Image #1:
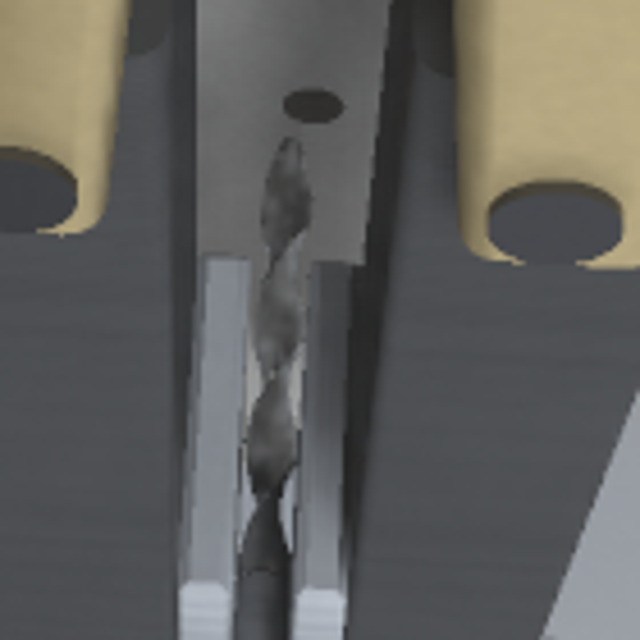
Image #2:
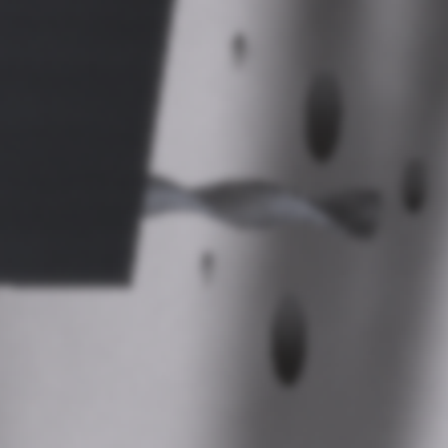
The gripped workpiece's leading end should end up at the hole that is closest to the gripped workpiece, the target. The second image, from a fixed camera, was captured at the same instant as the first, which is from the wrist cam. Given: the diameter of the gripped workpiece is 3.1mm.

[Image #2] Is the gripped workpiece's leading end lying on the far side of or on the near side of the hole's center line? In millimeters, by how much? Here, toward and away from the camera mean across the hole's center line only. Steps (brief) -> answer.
Image #2: leading end at (375, 215), hole at (414, 185)
Image #1: leading end at (291, 153), hole at (313, 106)
Let g be the gap along the axis, d the offset away from image #2's camera, and s the offset downward in image #2
s ≈ 1.8 mm
In image #2 it looks 2.3 mm out along the axis: 0.91 g + 0.41 d = 2.3
In image #1 it looks -1.1 mm across the axis (right is positive): -0.96 d + 0.28 s = -1.1
Solving: g = 1.8 mm, d = 1.7 mm
Answer: 1.7 mm to the far side
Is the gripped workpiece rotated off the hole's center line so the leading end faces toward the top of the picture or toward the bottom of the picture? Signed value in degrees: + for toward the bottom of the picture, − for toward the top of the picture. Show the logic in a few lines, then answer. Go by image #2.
Leading end at (375, 215)
10 mm back along its center line: (220, 202)
If it were straight, that would be at (219, 212)
The difference has a component of 9.7 px toward the top of the picture
At about 16.99 px/mm, that's 9.7 / 16.99 = 0.6 mm
Its rear end leans asin(0.6 / 10) = 3° that way, so its leading end points toward the bottom of the picture
Answer: 3
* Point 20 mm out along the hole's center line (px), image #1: (297, 424)
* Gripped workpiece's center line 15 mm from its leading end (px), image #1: (276, 380)
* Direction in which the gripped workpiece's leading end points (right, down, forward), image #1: [0.04, -0.93, 0.37]
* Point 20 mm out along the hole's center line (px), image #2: (98, 178)
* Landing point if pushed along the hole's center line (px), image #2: (401, 215)
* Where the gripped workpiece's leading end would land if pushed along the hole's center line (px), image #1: (292, 127)
